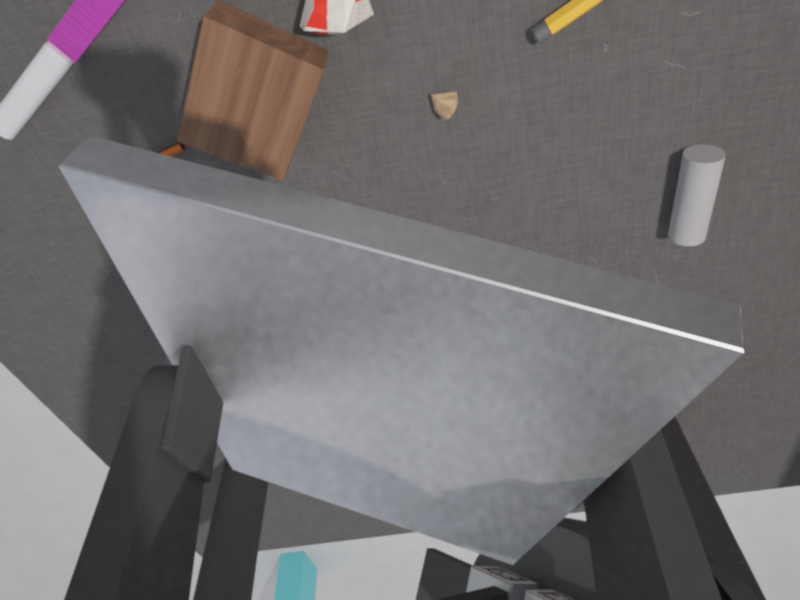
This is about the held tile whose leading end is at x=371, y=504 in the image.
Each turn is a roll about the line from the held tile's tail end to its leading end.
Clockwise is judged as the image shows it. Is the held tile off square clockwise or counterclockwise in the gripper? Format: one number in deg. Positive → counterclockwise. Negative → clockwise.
-18
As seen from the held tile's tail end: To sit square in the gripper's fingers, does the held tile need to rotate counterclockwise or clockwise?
counterclockwise
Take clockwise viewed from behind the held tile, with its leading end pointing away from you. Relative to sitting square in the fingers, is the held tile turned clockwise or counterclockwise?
clockwise
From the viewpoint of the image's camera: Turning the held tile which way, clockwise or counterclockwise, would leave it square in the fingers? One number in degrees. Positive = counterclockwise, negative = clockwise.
18
